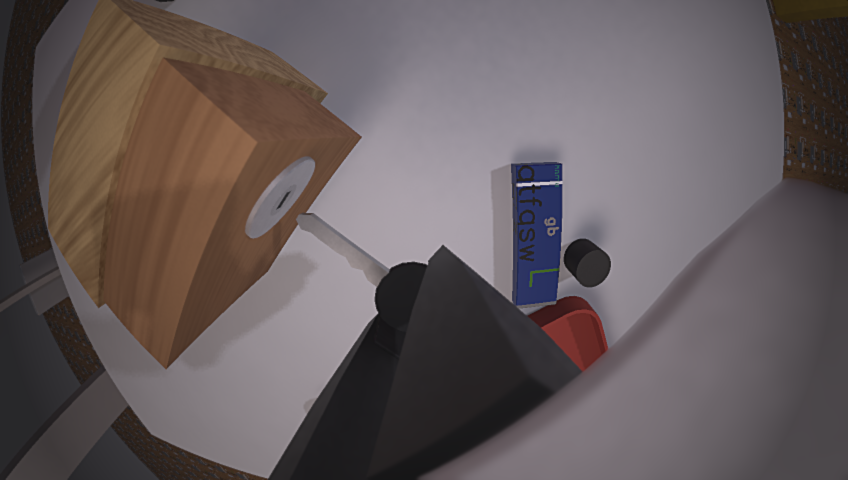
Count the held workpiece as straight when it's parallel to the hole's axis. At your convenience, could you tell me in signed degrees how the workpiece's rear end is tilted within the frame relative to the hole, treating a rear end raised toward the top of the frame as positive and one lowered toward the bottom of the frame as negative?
+3°
